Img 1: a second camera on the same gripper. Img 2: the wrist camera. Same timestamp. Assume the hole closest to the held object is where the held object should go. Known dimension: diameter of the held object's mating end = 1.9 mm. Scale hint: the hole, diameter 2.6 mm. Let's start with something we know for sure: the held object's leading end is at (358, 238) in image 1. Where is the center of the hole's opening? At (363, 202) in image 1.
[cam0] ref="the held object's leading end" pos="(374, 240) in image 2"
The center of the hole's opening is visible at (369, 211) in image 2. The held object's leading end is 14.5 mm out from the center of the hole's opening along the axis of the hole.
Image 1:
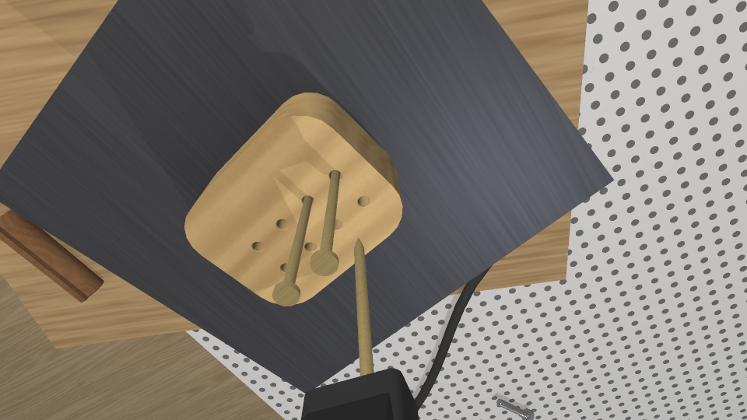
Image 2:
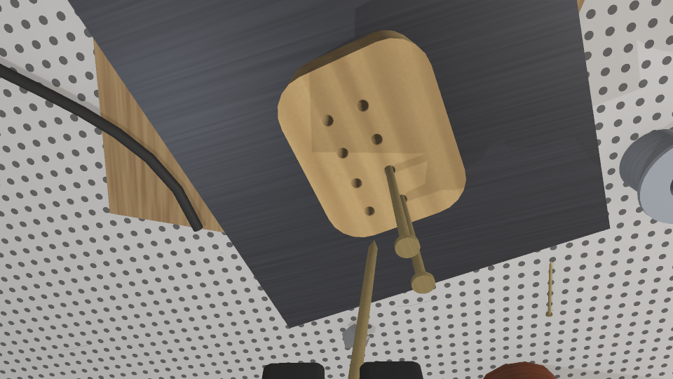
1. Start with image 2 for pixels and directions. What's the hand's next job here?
Swing the held object's rear end 8 deg right, pivoting on its tip. Shift the held object 1 mm farther from the camera. Then slide it straight in.
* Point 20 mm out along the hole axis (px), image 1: (364, 254)
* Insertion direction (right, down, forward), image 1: [-0.02, -0.49, 0.87]
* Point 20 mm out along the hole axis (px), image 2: (374, 260)
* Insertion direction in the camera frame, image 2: [0.02, -0.46, 0.89]
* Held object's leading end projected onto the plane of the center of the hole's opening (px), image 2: (370, 207)
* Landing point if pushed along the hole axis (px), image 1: (358, 202)
